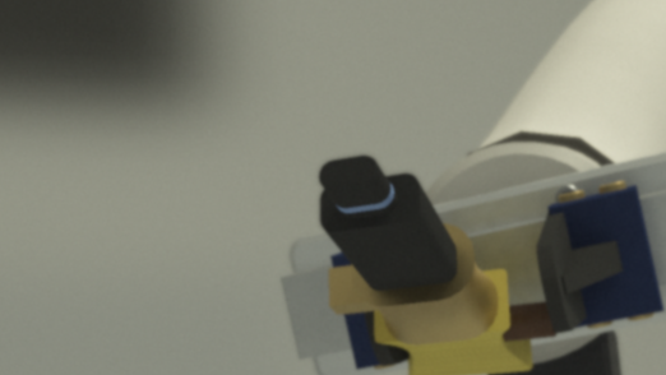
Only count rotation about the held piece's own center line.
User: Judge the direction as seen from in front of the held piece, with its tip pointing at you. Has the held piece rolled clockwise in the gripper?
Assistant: yes
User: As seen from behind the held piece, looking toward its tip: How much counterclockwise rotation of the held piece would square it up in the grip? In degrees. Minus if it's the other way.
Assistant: -6
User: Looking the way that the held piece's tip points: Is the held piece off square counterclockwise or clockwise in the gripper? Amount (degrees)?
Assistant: counterclockwise, 6 degrees
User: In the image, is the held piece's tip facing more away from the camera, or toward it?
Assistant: toward
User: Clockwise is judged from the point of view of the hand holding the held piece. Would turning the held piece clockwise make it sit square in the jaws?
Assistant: yes
